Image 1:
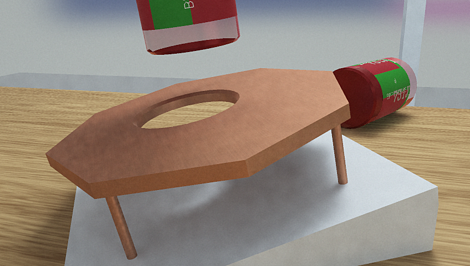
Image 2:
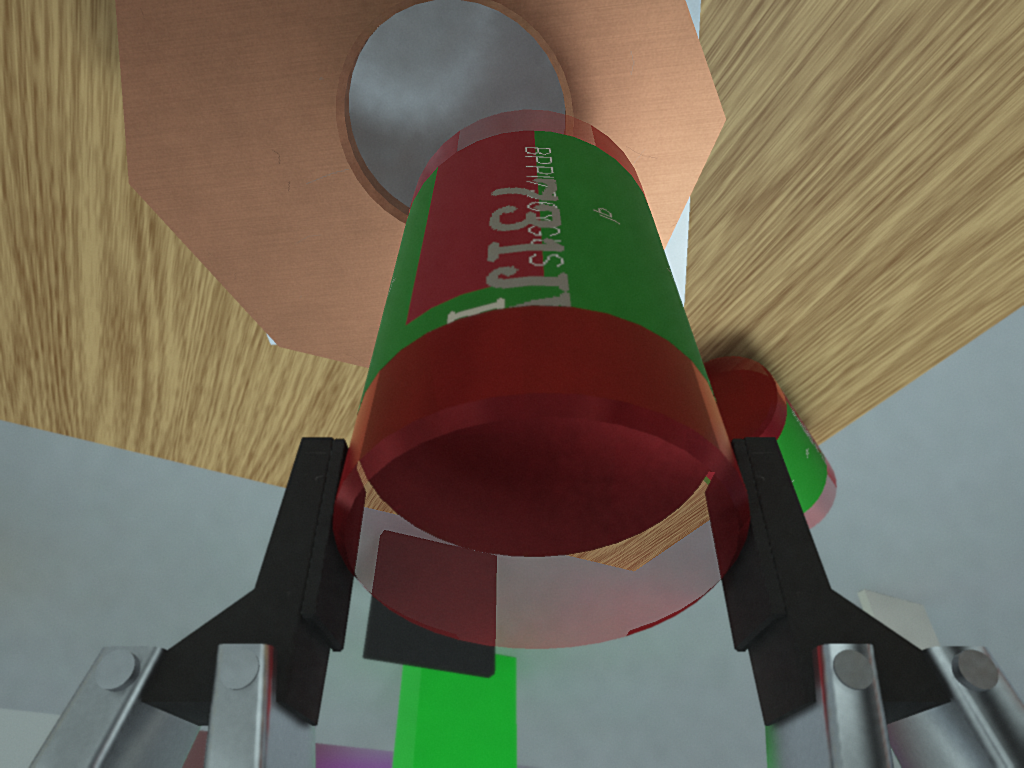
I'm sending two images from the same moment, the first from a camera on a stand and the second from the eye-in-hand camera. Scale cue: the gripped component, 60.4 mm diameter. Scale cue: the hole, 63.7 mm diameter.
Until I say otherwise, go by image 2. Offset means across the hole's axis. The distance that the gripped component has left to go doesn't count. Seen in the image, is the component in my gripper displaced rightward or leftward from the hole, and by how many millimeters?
Rightward, 23.2 mm
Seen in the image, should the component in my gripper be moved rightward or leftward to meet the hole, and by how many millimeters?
Leftward, 23.2 mm
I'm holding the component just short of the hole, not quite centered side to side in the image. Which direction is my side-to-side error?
Rightward.
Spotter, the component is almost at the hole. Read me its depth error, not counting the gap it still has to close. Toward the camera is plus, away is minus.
-11.6 mm
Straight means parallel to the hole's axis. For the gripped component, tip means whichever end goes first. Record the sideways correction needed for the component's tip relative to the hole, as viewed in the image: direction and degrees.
Right, 2°
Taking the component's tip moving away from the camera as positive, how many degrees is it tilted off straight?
-4°
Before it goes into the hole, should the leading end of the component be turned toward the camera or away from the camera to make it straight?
away
